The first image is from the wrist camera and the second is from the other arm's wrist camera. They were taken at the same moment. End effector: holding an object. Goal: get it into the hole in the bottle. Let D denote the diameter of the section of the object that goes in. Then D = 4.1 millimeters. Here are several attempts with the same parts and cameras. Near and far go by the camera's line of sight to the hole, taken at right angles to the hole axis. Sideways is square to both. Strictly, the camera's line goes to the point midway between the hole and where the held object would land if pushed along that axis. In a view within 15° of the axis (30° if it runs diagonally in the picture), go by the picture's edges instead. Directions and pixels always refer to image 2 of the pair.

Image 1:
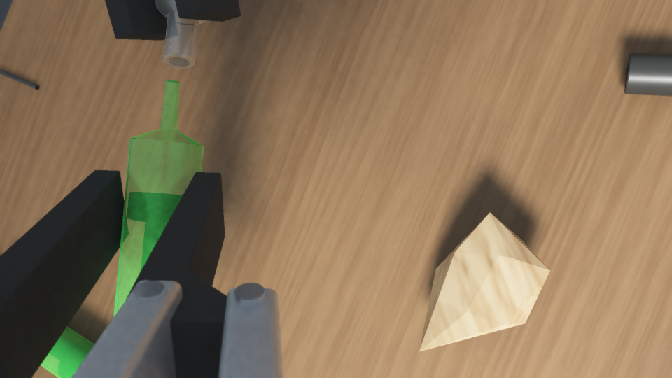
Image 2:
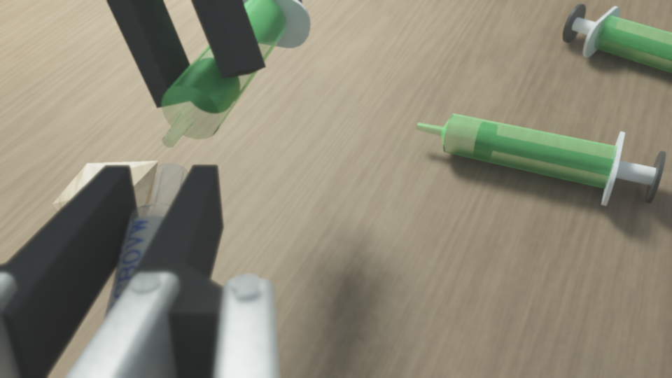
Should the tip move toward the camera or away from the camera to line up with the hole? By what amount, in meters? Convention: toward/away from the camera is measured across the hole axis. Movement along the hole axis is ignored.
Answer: Away, 0.0023 m

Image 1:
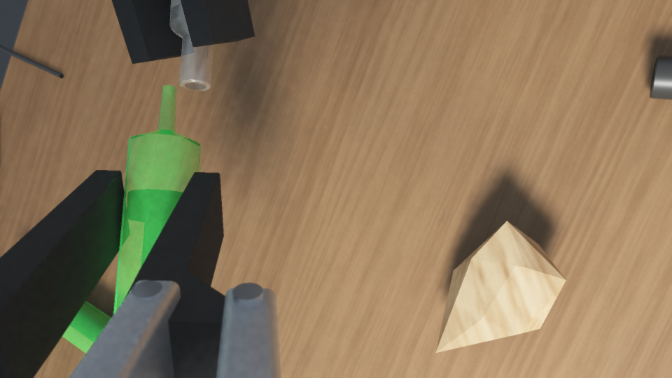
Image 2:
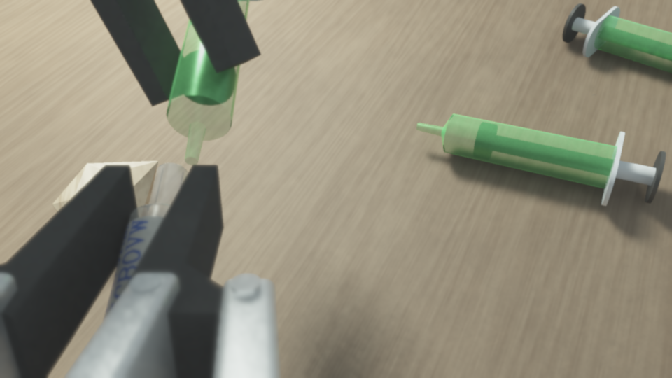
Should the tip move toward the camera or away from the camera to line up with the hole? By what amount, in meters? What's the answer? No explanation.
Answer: Away, 0.0050 m

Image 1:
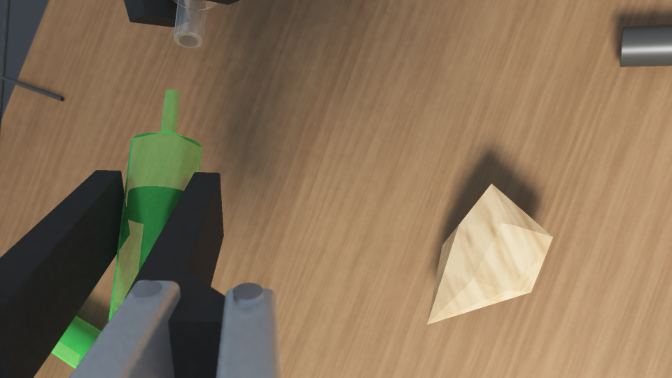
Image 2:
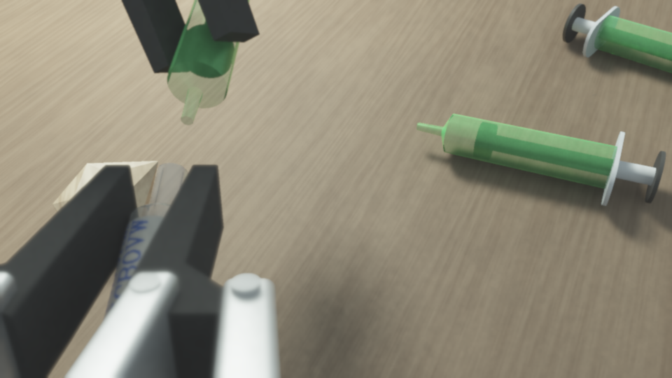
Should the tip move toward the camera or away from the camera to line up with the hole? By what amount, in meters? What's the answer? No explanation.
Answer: Away, 0.0023 m

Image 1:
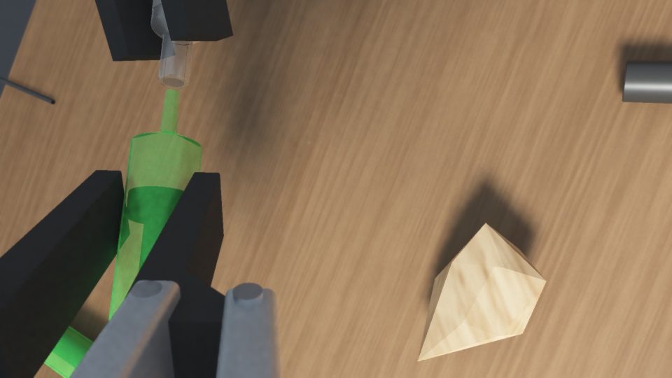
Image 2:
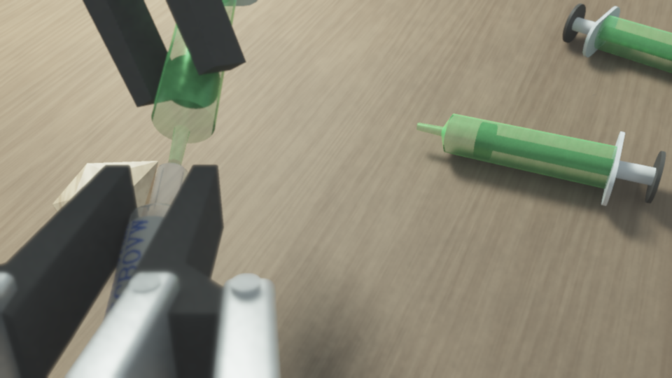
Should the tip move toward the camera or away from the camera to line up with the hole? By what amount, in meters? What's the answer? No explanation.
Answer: 0.0000 m

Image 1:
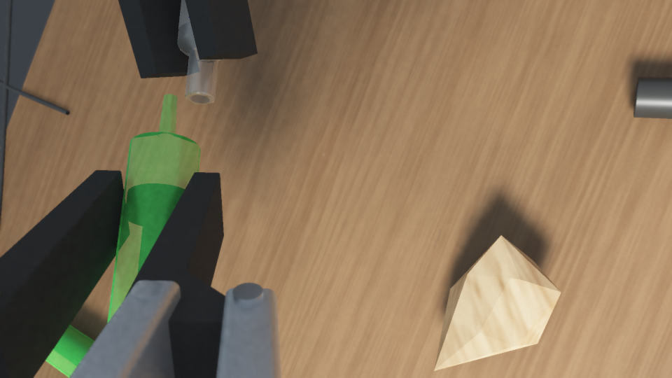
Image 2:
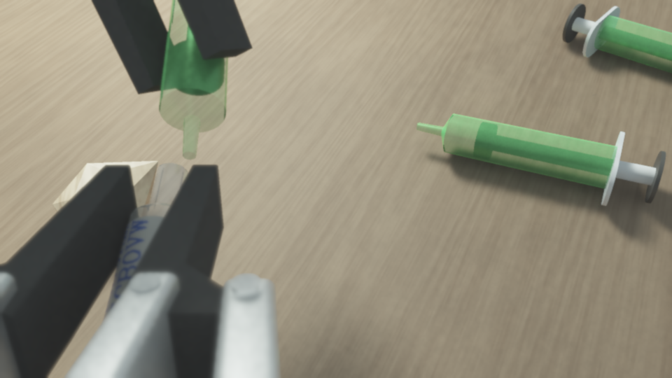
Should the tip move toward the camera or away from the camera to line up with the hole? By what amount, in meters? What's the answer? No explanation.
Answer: Away, 0.0068 m

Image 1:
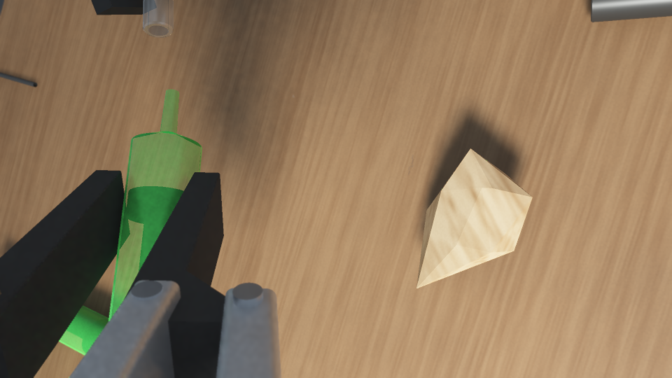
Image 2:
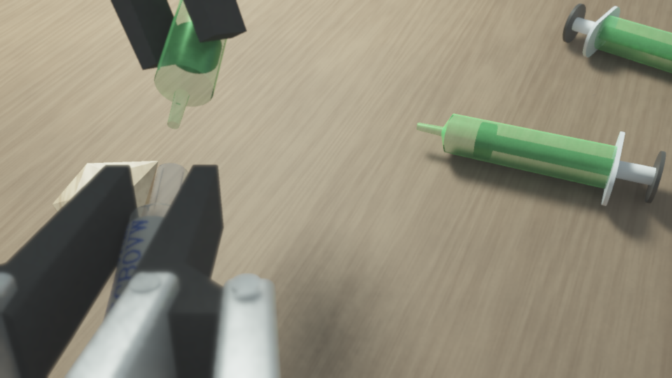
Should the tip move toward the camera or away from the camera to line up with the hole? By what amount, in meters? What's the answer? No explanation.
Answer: Toward, 0.0029 m
